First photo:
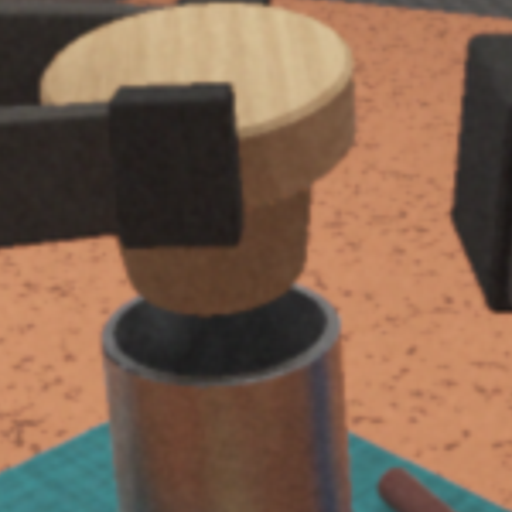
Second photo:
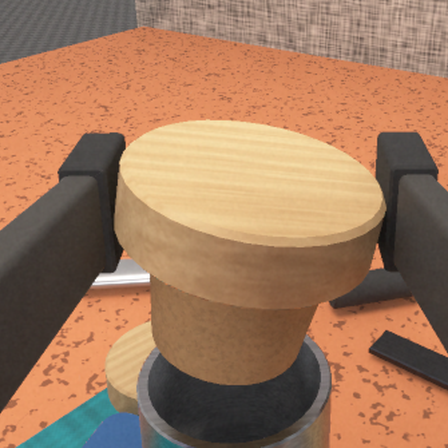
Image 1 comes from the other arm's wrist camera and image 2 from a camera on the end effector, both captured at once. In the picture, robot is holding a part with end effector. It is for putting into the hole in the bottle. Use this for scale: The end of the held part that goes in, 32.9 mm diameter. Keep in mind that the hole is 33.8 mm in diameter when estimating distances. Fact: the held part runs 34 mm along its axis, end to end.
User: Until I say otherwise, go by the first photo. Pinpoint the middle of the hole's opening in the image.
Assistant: [219, 324]
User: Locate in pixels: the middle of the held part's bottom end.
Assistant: [216, 260]
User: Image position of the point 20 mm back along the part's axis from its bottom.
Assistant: [203, 148]
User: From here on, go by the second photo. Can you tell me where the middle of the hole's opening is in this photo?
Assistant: [234, 373]
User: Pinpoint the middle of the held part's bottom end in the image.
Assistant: [226, 330]
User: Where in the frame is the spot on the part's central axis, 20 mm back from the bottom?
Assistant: [243, 240]
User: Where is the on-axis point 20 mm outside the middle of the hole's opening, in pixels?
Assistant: [232, 288]
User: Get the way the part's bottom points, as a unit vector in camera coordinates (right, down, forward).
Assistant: [-0.18, 0.92, 0.35]
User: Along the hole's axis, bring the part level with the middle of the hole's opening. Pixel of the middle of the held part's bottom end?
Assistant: [228, 373]
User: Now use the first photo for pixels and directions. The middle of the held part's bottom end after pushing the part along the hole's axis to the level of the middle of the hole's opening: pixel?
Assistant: [221, 320]
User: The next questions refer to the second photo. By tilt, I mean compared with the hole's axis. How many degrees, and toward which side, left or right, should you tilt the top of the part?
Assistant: 10 degrees, left
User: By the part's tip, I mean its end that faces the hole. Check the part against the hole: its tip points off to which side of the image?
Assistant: Left
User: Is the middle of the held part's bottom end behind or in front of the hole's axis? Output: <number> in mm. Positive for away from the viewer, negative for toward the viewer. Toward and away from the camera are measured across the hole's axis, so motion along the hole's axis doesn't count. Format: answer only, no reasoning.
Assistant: 0.2
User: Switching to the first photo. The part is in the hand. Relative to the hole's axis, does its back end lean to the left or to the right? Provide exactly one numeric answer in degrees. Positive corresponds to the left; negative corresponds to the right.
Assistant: 1
